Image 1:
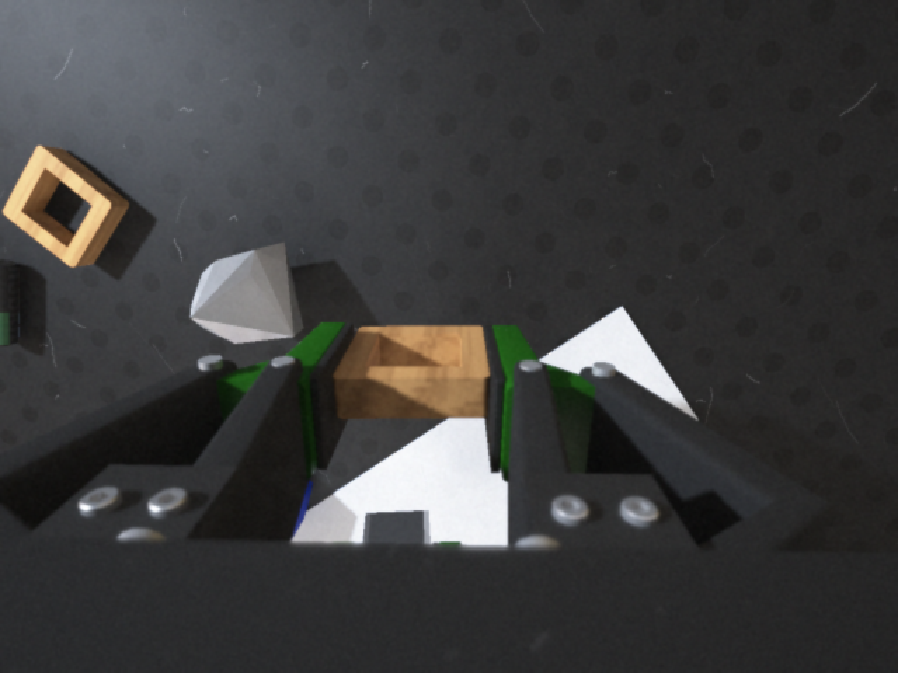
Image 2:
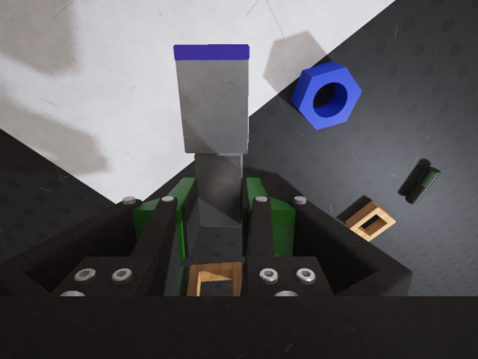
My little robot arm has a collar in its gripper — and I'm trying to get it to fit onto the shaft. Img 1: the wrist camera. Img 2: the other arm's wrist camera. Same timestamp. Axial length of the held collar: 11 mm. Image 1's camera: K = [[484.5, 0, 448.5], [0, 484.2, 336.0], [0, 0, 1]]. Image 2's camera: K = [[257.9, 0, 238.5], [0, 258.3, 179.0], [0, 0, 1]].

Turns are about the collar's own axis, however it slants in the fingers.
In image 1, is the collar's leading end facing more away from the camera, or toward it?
Away
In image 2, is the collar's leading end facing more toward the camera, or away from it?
Toward
